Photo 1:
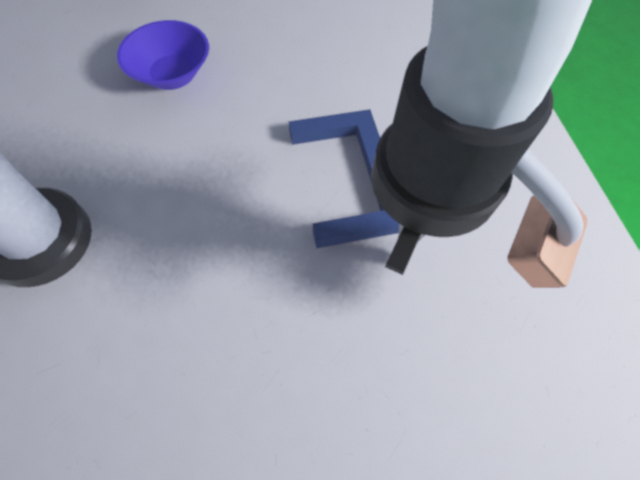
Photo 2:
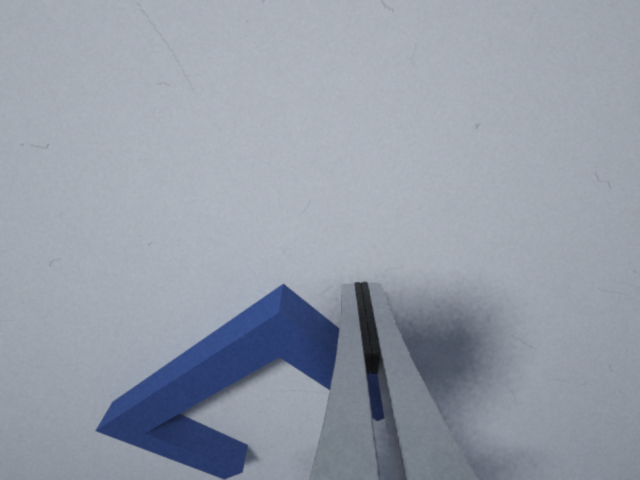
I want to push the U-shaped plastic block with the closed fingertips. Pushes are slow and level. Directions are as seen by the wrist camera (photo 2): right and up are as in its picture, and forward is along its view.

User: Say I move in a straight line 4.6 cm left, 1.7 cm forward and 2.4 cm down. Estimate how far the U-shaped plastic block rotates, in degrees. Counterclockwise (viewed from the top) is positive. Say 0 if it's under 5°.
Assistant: 9
